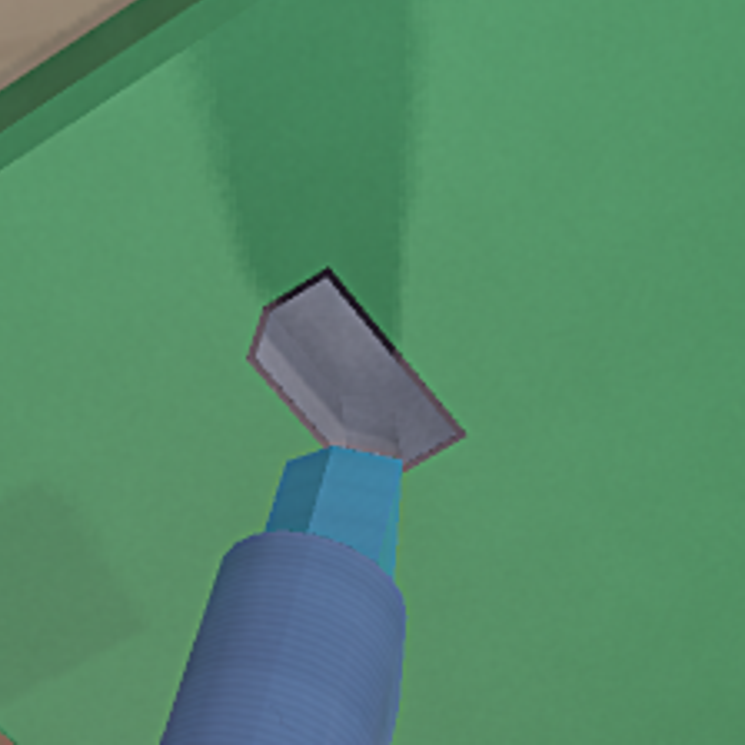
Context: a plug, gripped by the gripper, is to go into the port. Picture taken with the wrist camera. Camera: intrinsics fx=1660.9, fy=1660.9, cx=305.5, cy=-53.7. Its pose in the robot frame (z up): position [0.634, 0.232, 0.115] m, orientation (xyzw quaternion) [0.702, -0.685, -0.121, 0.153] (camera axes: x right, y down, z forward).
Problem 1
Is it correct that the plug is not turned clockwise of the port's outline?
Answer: No
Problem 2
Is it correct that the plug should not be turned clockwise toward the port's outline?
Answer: Yes
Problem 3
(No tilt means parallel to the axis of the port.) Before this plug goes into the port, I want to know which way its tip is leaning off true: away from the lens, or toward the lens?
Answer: Toward the lens
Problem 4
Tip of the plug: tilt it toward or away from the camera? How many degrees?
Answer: Away, 9.9°
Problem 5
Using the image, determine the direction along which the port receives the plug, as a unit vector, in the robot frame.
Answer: [0.00, 0.00, -1.00]
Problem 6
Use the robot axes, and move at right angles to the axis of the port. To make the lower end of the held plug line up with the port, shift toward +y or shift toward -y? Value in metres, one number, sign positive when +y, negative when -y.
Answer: -0.0010
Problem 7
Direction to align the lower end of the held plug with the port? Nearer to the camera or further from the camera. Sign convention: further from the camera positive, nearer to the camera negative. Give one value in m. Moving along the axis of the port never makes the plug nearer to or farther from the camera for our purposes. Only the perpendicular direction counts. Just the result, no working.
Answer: -0.0031
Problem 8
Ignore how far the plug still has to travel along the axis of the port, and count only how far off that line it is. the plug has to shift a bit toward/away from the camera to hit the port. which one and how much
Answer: toward, 3.1 mm
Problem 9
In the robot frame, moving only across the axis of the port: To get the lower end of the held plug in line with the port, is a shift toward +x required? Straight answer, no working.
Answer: Yes
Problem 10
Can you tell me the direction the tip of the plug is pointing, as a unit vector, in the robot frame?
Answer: [0.20, -0.27, -0.94]
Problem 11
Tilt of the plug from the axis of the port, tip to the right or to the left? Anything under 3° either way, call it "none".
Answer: Right
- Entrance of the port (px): (347, 384)
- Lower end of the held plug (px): (341, 527)
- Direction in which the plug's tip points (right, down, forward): [0.24, -0.54, 0.81]
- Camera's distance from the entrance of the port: 13.1 cm
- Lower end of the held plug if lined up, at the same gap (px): (358, 490)
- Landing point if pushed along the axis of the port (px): (332, 418)
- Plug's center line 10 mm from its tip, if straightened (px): (350, 635)
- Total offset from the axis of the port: 0.0034 m
